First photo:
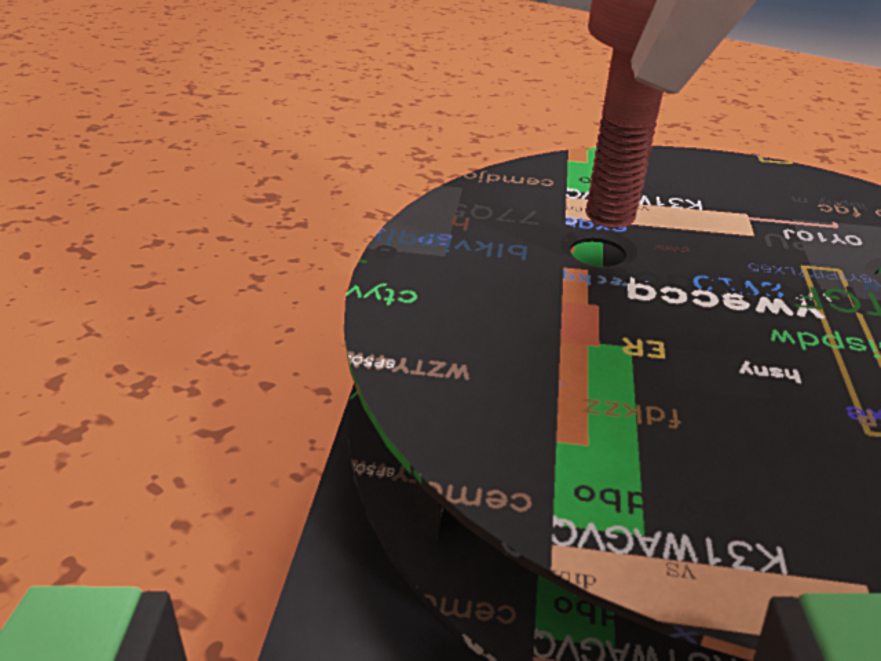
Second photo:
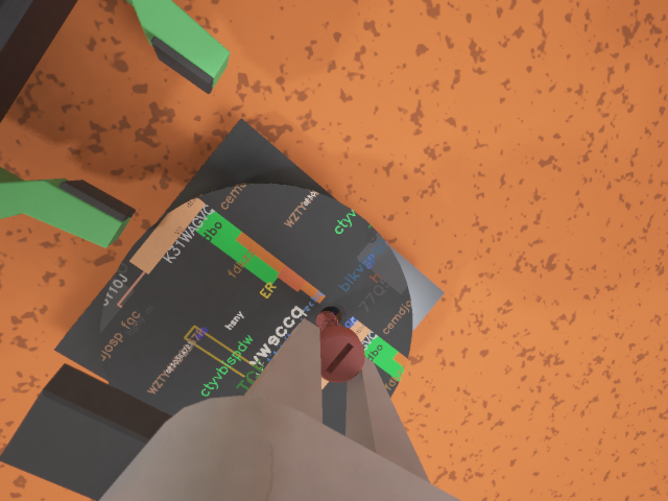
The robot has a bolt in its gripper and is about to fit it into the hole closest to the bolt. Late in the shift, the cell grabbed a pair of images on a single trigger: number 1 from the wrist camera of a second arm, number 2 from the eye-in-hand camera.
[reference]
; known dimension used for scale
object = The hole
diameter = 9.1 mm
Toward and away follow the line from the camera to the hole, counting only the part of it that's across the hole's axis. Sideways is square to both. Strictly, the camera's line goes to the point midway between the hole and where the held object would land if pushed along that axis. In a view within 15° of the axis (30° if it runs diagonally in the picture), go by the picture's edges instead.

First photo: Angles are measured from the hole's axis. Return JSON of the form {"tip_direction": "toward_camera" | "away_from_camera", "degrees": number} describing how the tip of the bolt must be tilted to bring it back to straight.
{"tip_direction": "toward_camera", "degrees": 6}
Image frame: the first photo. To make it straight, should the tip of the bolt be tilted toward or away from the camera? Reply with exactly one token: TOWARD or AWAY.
TOWARD
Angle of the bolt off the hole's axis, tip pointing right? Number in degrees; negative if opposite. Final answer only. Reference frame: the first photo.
-1
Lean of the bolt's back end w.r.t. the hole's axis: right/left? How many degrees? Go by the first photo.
Right, 1°
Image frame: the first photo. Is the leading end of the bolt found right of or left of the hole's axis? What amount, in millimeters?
Right, 0.9 mm
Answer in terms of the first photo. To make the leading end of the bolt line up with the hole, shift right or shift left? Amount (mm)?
Left, 0.9 mm
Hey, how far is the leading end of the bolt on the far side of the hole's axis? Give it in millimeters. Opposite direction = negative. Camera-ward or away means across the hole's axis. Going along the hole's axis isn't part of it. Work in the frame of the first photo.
-3.7
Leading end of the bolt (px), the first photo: [610, 214]
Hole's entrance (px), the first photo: [598, 247]
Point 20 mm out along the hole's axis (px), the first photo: [618, 131]
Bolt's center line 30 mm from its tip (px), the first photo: [647, 22]
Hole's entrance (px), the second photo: [330, 317]
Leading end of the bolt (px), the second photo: [326, 320]
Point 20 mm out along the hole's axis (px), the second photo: [342, 338]
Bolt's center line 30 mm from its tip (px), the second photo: [336, 351]
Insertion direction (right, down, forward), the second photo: [-0.20, -0.19, 0.96]
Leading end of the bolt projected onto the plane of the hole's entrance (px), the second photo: [322, 313]
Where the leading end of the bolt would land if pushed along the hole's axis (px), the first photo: [602, 259]
